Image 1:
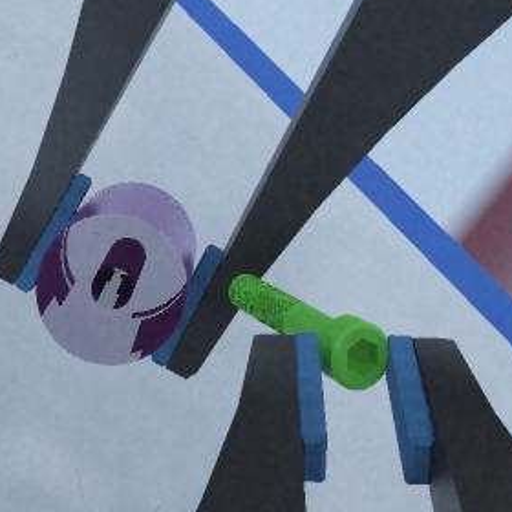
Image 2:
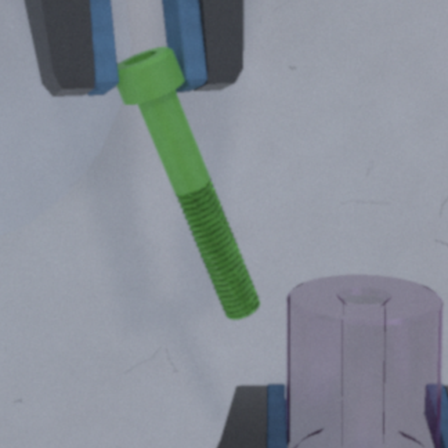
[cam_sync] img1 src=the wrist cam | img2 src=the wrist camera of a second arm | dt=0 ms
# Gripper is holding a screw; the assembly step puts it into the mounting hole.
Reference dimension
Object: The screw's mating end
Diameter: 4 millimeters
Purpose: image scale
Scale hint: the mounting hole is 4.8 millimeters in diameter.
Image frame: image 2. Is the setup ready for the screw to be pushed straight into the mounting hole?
Not yet. Tilt the screw's tail end 18.9 degrees right and 13.0 degrees away from the camera, pivoting on its tip. Move the screw 13.0 mm right and 7.9 mm away from the camera. Then guide it straight in.

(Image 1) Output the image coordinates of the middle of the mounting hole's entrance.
(111, 290)

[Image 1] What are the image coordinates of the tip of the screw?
(244, 290)

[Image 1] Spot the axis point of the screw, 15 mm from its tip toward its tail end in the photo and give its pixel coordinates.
(300, 322)

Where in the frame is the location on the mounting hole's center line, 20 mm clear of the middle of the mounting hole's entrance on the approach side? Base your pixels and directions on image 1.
(86, 341)

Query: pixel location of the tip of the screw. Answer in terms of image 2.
(243, 309)

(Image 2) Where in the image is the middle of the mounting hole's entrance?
(364, 295)

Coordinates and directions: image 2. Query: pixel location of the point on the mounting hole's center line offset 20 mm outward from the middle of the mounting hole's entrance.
(366, 118)

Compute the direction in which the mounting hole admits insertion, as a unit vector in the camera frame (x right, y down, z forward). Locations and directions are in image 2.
[0.00, 0.99, 0.10]

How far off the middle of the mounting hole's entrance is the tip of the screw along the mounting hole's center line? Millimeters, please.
0.9 mm

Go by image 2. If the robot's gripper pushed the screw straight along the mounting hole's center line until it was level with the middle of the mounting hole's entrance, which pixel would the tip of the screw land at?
(243, 317)

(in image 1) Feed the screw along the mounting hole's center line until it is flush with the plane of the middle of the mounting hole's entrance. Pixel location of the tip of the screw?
(244, 288)
